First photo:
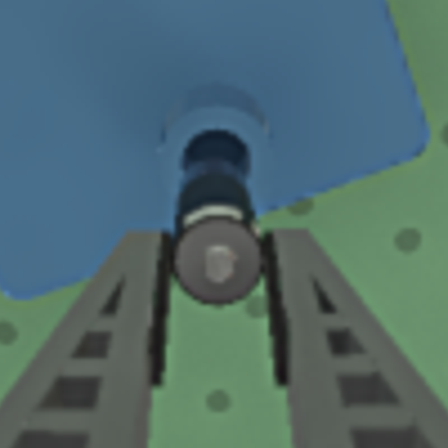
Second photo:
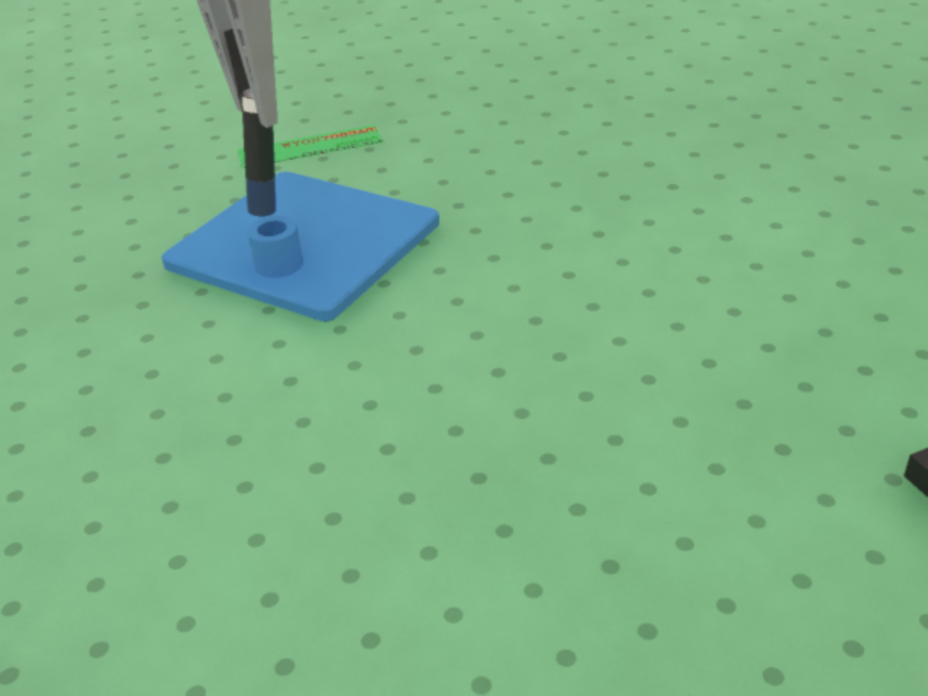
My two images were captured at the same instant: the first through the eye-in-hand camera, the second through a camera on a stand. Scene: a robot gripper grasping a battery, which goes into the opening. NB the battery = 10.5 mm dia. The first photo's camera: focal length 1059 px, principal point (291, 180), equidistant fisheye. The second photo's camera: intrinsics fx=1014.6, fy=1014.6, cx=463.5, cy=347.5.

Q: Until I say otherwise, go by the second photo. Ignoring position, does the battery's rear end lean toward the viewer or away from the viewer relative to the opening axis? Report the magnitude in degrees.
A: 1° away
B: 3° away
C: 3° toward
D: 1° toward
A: B
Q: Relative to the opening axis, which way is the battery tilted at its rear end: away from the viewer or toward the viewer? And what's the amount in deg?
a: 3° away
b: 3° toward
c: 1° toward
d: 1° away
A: a
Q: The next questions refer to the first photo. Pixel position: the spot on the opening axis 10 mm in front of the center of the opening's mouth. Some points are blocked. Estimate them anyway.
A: (217, 182)
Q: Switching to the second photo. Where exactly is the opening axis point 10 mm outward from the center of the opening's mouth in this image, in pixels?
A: (267, 204)
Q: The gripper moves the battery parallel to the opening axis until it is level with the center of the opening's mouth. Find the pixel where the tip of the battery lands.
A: (265, 230)
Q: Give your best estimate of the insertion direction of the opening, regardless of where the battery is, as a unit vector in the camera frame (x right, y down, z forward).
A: [0.06, 0.79, 0.61]
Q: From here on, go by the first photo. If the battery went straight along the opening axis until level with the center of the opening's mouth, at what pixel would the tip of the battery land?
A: (212, 176)
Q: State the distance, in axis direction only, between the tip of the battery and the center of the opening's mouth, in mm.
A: 8.1 mm
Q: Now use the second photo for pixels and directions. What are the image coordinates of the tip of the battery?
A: (261, 211)
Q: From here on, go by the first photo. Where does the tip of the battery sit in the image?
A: (213, 192)
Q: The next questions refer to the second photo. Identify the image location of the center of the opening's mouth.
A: (272, 228)
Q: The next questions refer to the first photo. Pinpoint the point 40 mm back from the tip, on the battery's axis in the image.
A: (217, 253)
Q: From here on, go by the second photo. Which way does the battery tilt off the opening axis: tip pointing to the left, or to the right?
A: Left
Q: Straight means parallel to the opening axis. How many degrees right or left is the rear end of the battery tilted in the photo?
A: 8° right.
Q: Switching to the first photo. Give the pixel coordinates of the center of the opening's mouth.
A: (216, 162)
